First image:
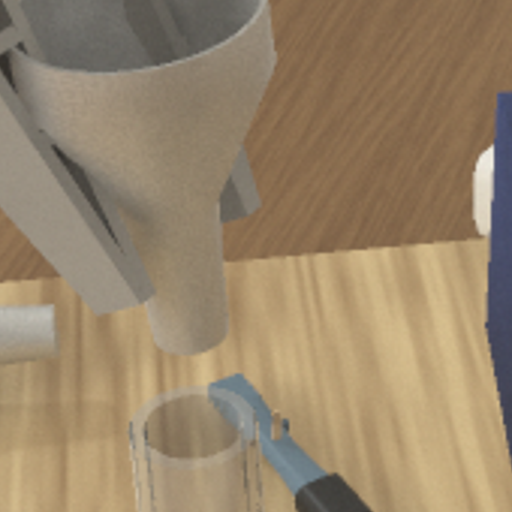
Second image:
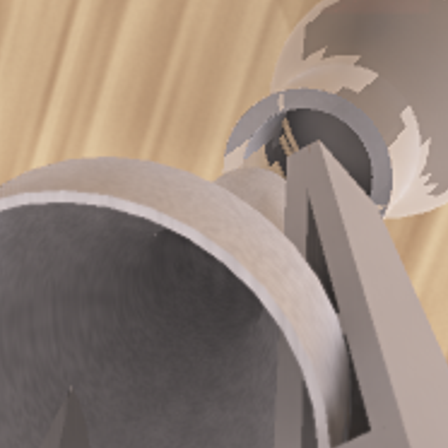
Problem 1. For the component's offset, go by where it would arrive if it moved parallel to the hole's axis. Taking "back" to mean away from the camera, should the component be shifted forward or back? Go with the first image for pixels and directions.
forward

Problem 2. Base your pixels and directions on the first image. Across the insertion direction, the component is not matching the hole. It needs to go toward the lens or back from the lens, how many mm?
Toward the lens, 1.4 mm.

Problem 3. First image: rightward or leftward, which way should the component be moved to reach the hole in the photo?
leftward

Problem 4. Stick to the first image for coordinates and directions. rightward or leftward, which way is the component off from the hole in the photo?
rightward

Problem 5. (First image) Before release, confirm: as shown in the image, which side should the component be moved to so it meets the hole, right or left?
Left

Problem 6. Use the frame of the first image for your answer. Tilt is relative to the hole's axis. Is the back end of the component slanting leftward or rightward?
It slants leftward.

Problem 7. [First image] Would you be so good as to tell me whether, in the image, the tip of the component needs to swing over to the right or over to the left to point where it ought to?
It needs to swing 4° over to the left.

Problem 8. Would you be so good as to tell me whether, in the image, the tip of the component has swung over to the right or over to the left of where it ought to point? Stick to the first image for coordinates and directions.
It has swung 4° over to the right.
